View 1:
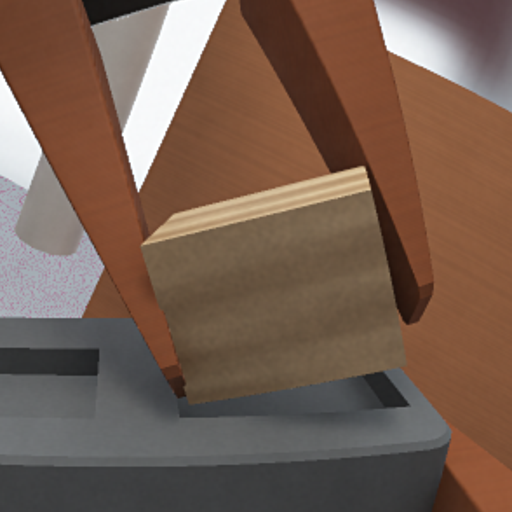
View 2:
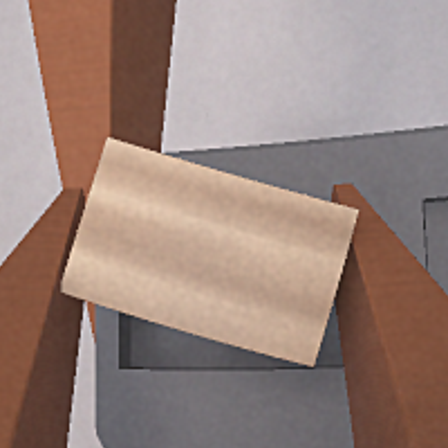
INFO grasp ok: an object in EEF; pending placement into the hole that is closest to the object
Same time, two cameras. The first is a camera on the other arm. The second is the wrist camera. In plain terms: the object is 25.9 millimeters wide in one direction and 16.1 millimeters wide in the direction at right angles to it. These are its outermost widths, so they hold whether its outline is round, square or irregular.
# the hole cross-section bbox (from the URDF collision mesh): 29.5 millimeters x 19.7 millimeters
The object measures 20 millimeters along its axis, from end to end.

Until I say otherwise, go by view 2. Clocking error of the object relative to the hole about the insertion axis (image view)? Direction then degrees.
CW 18 deg
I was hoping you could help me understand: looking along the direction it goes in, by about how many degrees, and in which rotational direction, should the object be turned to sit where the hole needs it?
18° counterclockwise
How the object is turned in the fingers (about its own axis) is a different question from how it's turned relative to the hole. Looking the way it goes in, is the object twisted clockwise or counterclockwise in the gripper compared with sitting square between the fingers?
It's twisted clockwise in the gripper.
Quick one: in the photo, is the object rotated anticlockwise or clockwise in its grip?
It's rotated clockwise in its grip.
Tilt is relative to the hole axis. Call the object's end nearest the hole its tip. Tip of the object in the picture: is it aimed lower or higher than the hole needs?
higher
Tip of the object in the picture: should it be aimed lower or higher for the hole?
lower
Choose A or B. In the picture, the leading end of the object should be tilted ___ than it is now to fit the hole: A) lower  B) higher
A
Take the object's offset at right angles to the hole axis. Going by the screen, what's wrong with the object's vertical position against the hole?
It's high
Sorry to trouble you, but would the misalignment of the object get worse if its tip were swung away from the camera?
Yes
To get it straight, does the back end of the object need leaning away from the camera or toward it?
Away from the camera
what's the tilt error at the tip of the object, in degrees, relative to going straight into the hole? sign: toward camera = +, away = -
-18°
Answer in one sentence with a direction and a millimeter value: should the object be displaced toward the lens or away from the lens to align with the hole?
It should be displaced 1.5 mm toward the lens.
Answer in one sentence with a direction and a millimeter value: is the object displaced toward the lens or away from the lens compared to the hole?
It is displaced 1.5 mm away from the lens.
